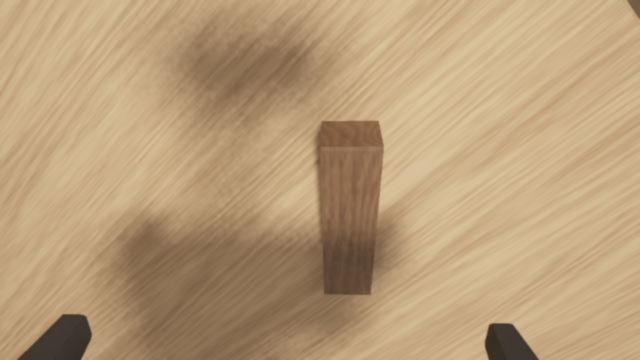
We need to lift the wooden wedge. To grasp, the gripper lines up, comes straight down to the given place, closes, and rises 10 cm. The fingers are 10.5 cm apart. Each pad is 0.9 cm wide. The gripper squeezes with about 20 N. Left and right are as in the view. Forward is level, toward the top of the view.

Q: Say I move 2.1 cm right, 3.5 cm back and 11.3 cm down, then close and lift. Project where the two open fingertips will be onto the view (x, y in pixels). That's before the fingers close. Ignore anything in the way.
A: (244, 202) and (454, 206)

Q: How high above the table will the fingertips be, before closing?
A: 1.7 cm

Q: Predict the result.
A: It's held firmly, and lifts cleanly.

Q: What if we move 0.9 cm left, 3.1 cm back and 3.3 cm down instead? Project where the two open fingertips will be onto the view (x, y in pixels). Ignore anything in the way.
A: (125, 314) and (421, 321)

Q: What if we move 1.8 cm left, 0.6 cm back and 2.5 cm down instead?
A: (70, 278) and (402, 285)

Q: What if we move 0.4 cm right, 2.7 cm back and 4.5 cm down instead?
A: (168, 284) and (450, 290)
